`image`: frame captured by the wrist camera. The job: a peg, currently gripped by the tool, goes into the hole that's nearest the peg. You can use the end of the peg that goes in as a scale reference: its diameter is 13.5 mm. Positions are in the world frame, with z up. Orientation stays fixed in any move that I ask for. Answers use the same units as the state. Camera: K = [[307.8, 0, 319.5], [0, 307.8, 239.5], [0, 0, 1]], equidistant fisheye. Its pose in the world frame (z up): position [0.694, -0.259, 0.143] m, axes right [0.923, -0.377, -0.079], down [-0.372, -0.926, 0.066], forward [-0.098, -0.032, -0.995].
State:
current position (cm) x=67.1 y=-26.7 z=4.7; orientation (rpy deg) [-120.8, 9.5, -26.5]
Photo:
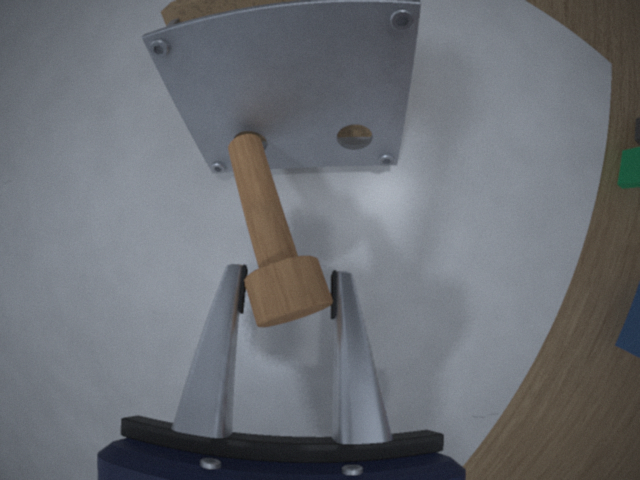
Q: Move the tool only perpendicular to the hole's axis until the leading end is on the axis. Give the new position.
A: x=67.1 y=-26.8 z=4.5
